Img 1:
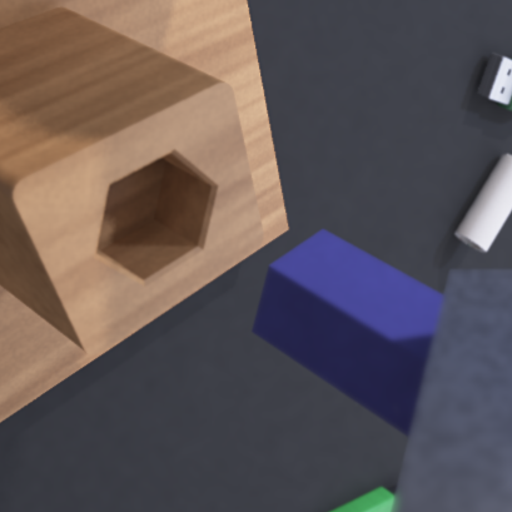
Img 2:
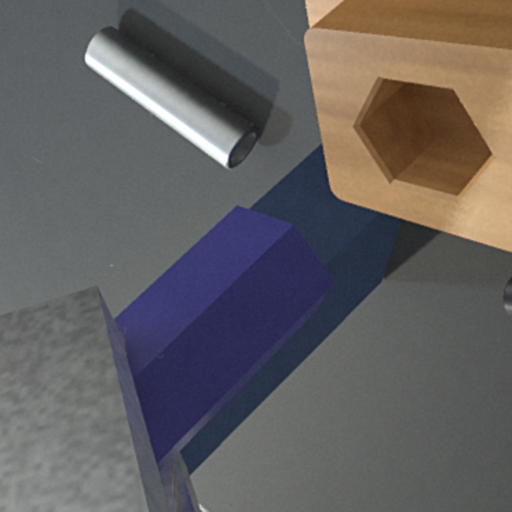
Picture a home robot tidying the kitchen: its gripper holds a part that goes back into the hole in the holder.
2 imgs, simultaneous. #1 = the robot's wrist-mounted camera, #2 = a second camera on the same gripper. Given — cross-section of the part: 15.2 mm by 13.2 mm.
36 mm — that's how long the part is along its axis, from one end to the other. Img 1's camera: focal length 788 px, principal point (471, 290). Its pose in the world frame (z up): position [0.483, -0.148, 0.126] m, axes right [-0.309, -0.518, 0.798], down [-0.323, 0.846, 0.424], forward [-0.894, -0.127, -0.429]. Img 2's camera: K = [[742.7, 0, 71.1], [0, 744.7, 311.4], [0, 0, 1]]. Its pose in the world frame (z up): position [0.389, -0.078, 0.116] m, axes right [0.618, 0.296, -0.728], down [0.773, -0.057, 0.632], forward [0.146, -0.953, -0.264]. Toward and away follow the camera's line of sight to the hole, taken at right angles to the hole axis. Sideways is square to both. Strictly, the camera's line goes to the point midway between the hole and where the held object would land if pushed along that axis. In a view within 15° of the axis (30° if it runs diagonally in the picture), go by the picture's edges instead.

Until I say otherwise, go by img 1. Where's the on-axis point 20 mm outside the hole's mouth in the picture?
(272, 289)
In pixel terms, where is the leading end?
(305, 292)
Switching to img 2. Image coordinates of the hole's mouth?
(418, 140)
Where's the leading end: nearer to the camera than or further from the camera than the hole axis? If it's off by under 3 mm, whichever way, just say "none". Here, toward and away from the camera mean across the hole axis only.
none
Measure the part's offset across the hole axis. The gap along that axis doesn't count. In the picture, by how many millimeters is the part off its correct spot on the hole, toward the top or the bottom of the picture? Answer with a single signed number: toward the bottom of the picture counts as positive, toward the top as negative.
-1 mm
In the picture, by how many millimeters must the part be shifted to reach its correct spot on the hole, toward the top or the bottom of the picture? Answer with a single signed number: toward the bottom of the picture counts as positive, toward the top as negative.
+1 mm
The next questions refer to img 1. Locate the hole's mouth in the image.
(159, 219)
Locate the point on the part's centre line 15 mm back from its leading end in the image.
(407, 355)
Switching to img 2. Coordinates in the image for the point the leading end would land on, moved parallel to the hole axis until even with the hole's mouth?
(405, 138)
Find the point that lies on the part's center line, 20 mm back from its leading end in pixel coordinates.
(151, 381)
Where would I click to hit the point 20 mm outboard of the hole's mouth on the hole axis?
(308, 245)
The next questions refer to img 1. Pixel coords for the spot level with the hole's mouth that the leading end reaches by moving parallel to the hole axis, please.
(171, 212)
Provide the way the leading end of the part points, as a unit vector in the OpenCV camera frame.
[-0.79, -0.42, 0.44]
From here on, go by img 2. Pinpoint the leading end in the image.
(276, 259)
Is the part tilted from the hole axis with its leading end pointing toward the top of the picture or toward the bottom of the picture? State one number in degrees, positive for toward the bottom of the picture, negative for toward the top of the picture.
-1
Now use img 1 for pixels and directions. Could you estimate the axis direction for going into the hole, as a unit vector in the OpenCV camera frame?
[-0.80, -0.42, 0.43]
